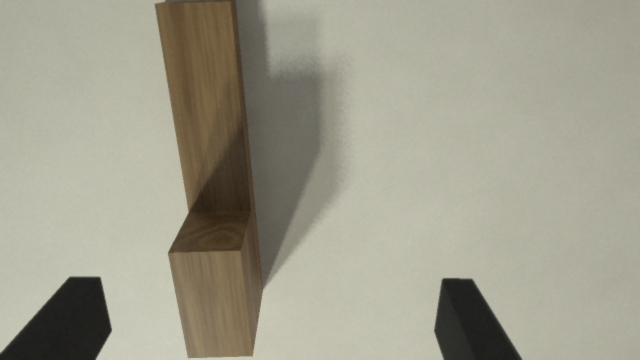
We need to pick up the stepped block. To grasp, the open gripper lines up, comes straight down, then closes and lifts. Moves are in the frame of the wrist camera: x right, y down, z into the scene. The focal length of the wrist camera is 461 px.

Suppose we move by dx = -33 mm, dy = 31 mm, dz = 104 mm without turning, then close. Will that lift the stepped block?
Yes.

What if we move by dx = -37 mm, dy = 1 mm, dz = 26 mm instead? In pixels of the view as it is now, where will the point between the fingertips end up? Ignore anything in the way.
(169, 286)

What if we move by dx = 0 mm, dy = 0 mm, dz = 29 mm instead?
(281, 282)
